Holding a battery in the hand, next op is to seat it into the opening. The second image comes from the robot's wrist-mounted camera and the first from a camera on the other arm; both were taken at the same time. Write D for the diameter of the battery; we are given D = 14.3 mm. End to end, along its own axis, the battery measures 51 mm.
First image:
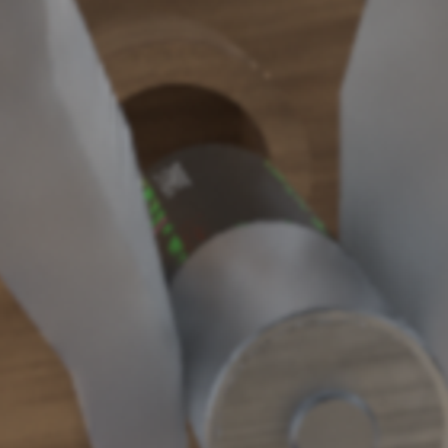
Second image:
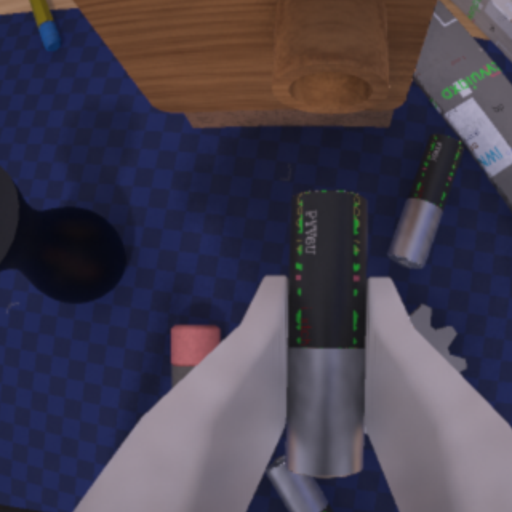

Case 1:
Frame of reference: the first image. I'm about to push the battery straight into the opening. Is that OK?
Yes. It's lined up and straight, so push it straight in.
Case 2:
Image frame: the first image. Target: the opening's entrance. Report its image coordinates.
(176, 178)
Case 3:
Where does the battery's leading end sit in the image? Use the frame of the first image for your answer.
(210, 235)
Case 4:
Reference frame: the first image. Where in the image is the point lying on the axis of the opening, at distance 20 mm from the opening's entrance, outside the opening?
(208, 229)
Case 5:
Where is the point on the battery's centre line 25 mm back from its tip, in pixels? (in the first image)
(262, 318)
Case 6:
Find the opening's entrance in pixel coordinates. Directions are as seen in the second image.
(330, 91)
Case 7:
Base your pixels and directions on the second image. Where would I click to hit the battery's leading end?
(328, 199)
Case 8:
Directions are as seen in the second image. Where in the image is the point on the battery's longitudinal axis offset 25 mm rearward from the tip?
(326, 333)
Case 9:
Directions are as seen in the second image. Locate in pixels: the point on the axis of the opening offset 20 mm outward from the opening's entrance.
(329, 186)
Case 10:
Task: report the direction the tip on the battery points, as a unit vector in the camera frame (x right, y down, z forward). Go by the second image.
[0.02, -1.00, 0.03]
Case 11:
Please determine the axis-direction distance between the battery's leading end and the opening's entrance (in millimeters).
23 mm
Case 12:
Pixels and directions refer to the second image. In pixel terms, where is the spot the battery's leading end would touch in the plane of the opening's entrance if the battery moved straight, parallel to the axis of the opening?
(329, 90)
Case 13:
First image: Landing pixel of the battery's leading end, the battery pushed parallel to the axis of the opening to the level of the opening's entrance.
(174, 176)
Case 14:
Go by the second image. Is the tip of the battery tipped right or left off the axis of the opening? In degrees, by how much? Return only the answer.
0°
